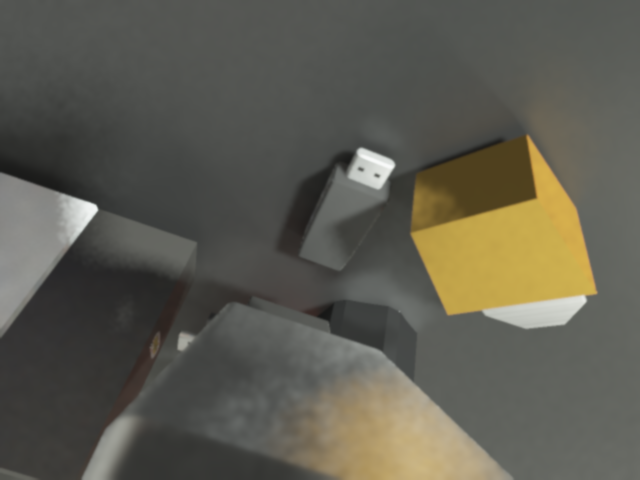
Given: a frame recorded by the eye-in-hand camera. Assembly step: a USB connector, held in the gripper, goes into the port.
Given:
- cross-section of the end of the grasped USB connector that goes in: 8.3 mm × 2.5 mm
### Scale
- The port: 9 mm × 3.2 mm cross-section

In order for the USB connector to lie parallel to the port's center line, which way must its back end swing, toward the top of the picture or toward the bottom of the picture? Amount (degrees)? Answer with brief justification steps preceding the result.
Tip at (179, 339)
10 mm back along its center line: (213, 349)
If it were straight, that would be at (213, 350)
The difference has a component of 1.1 px toward the top of the picture
At about 3.76 px/mm, that's 1.1 / 3.76 = 0.3 mm
Its back end leans asin(0.3 / 10) = 2° that way, so its tip points toward the bottom of the picture
Answer: Down, 2°
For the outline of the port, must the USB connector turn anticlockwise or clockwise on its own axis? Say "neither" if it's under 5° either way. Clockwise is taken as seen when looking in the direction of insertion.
Anticlockwise
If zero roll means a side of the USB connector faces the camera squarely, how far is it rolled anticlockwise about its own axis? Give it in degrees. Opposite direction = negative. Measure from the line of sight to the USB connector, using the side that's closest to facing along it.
-30
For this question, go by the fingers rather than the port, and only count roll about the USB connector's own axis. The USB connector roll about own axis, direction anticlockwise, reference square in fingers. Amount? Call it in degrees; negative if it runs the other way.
31
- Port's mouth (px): (155, 345)
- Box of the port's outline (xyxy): [152, 335, 158, 354]
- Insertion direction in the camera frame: [-0.94, -0.33, -0.07]
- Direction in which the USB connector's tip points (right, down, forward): [-0.95, -0.30, -0.07]
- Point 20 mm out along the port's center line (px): (225, 367)
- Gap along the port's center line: 5.2 mm
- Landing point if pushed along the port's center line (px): (161, 333)
